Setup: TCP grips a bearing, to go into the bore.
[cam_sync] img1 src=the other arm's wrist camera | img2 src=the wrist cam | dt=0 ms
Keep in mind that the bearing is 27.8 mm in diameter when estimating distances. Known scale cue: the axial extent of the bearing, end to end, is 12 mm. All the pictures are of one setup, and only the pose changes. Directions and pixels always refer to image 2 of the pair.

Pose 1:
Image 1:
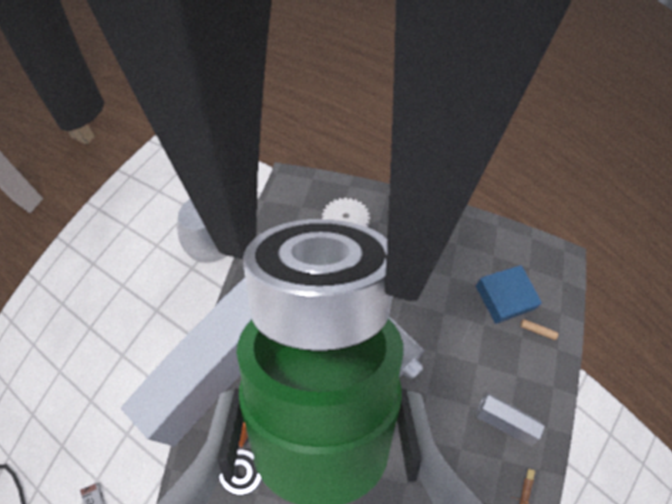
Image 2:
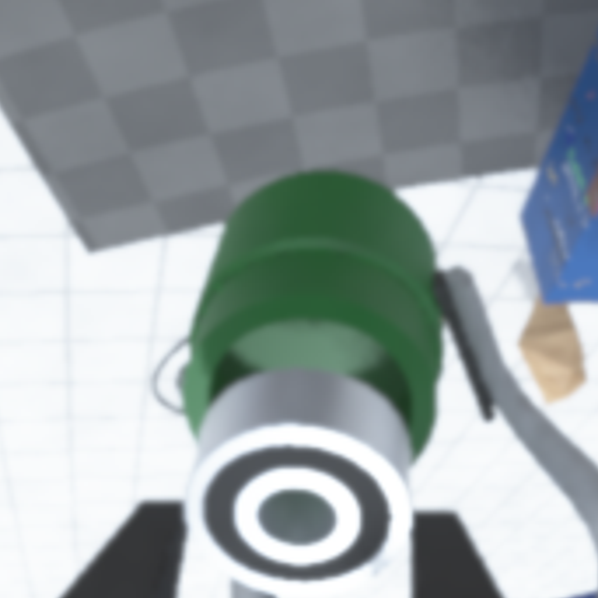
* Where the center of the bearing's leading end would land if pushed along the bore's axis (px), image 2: (309, 408)

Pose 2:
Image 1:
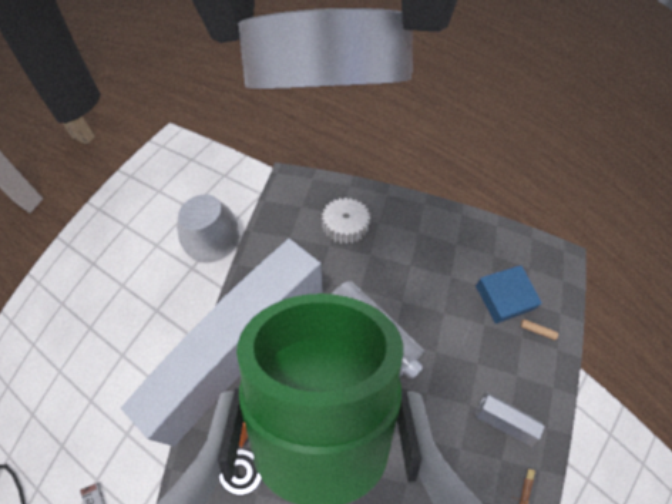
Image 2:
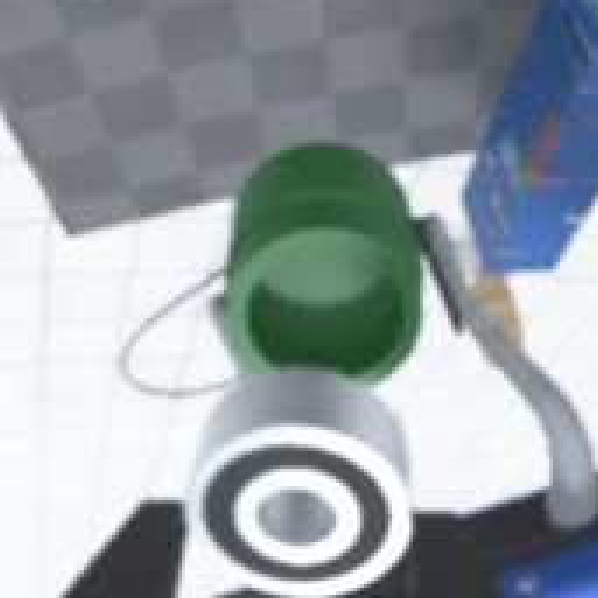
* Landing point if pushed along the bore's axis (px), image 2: (304, 267)

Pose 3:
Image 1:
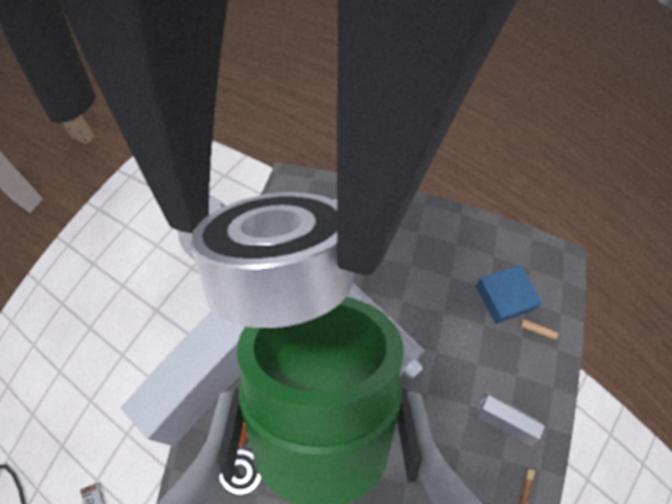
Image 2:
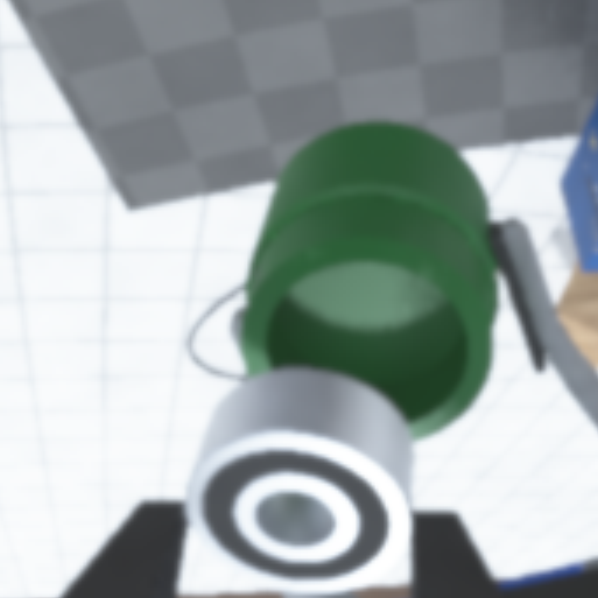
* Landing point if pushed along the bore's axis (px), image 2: (321, 375)
